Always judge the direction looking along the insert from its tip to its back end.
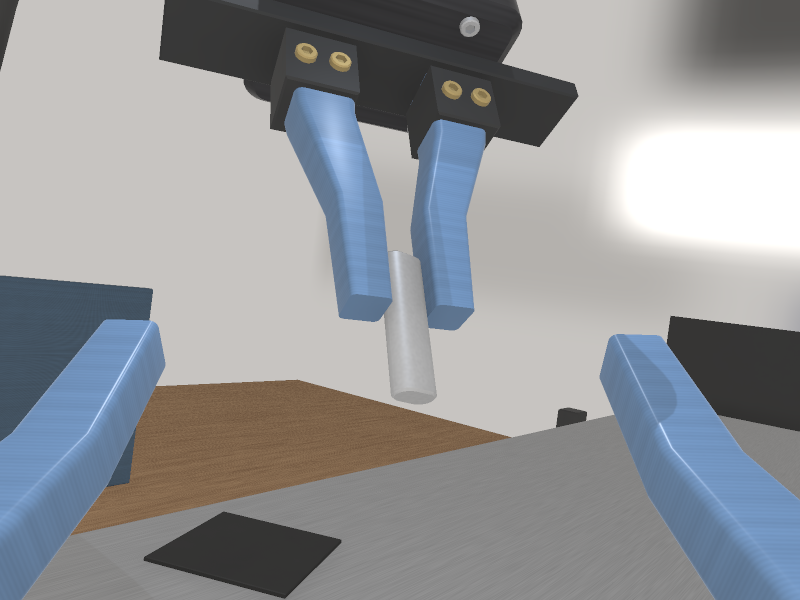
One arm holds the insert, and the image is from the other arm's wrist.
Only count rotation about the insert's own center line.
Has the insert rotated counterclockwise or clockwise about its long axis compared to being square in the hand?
clockwise

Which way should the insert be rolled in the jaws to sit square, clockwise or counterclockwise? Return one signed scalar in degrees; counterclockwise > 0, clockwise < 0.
17
